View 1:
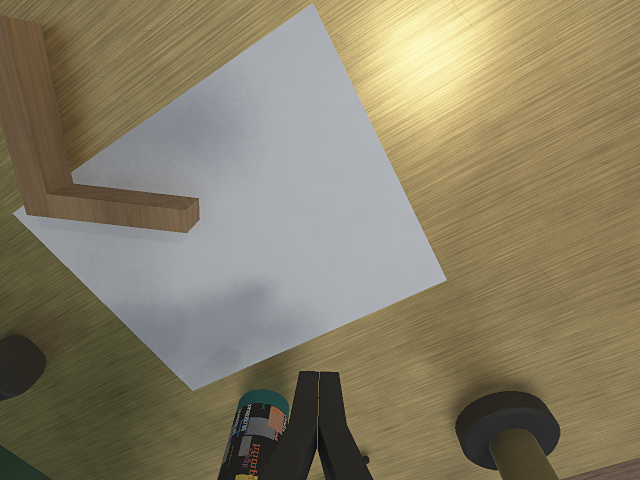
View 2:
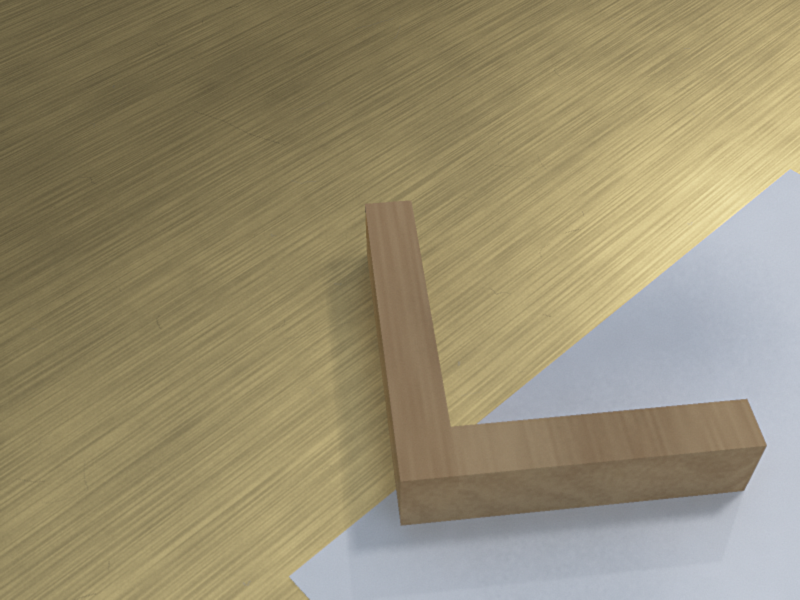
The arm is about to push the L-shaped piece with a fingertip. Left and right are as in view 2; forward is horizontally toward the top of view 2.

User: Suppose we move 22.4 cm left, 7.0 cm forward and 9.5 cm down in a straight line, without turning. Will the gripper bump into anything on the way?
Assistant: No
